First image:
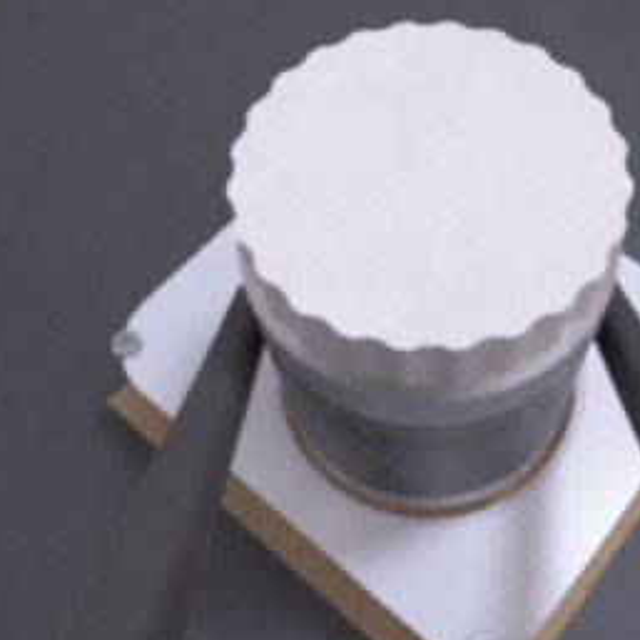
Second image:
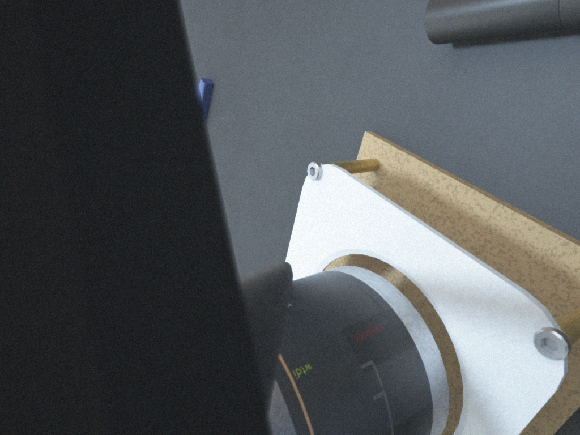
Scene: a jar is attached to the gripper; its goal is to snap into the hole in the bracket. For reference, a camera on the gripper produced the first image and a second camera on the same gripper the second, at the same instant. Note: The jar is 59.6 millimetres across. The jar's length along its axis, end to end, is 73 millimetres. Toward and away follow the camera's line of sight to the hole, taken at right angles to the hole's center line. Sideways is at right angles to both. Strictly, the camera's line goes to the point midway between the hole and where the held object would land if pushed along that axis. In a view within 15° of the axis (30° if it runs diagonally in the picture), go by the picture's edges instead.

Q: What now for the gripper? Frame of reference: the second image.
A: It's lined up and straight, so push it straight in.
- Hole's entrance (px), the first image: (427, 368)
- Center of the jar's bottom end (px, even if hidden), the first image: (426, 372)
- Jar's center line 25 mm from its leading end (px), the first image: (427, 319)
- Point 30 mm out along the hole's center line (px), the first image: (429, 303)
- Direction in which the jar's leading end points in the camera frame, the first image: [0.02, 0.48, 0.88]
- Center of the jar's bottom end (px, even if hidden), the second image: (369, 353)
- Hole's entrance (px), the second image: (369, 350)
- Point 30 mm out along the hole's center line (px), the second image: (296, 386)
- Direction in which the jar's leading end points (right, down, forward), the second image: [0.81, -0.15, 0.56]
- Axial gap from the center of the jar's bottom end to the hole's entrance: 1.7 mm
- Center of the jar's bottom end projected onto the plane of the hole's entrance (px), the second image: (373, 352)
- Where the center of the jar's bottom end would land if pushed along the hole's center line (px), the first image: (426, 375)
